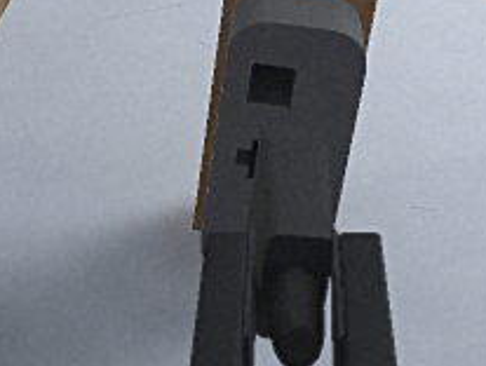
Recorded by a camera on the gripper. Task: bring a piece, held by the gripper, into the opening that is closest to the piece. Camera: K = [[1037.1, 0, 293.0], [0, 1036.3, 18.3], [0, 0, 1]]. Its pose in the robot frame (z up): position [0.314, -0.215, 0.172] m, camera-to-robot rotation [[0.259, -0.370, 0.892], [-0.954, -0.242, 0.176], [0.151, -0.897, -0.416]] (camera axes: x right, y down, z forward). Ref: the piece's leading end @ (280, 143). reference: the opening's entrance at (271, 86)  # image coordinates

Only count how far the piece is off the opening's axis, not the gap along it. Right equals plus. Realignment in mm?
-2.3 mm

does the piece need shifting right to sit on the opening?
no

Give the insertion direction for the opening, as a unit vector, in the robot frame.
[0.96, 0.27, 0.00]

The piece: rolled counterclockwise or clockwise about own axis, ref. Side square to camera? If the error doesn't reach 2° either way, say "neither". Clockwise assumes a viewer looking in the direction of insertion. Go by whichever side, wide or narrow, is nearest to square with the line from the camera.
clockwise

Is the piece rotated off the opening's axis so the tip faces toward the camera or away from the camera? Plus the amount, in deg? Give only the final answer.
0°

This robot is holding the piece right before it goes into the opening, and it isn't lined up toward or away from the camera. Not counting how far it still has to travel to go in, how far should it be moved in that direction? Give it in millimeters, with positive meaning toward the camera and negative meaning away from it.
+1.2 mm

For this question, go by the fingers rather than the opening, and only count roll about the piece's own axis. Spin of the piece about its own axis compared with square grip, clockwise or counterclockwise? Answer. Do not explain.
clockwise

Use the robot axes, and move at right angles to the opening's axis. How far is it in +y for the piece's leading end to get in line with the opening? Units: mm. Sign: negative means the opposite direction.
2.4

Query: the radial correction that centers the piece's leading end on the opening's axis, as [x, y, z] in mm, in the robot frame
[-0.7, 2.4, 0.9]

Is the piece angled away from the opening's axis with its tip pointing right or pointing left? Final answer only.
left
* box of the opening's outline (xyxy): [246, 63, 296, 107]
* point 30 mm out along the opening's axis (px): (269, 156)
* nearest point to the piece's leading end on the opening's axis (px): (269, 138)
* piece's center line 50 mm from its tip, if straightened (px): (279, 303)
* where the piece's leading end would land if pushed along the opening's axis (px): (281, 90)
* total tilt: 3°
